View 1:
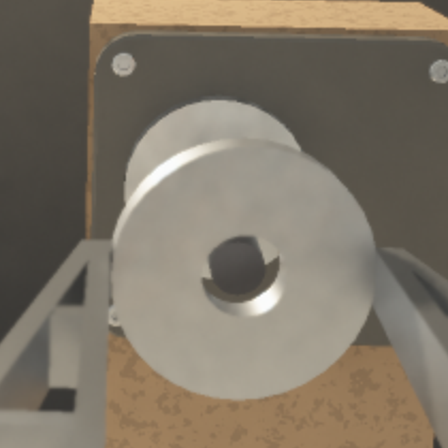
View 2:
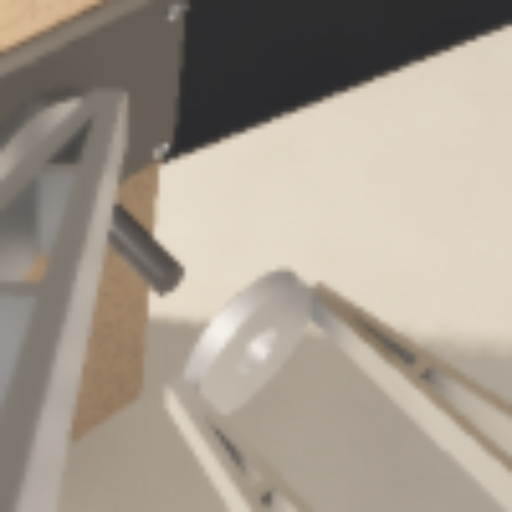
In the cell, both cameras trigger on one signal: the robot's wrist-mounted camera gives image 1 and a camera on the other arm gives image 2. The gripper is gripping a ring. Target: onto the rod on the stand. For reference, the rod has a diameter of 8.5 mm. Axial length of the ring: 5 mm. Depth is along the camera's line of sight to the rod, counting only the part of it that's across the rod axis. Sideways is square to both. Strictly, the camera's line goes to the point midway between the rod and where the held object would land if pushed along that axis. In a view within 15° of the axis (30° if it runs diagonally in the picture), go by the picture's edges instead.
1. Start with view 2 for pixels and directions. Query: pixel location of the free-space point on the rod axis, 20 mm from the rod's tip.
[230, 341]
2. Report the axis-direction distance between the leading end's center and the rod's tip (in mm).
24.6 mm
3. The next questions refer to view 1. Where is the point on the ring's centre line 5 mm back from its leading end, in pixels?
[244, 276]
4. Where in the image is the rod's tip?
[237, 268]
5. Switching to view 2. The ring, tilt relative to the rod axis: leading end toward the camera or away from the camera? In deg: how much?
Toward, 2°
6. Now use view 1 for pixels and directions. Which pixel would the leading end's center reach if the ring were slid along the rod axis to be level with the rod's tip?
[224, 212]
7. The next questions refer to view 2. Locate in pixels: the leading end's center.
[240, 336]
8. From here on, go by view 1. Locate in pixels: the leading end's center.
[238, 263]
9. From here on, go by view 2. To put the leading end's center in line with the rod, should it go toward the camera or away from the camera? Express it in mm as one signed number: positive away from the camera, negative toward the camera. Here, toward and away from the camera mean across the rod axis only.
9.0
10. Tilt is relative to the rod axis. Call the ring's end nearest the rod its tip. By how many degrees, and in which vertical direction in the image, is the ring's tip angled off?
3° down
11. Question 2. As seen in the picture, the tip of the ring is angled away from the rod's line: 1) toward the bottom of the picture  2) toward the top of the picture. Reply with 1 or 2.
1
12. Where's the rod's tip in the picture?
[170, 281]
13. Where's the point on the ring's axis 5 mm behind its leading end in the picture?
[257, 351]
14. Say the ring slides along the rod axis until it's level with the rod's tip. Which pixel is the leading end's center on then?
[164, 261]
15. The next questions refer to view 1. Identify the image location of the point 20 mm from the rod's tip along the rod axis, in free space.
[250, 315]
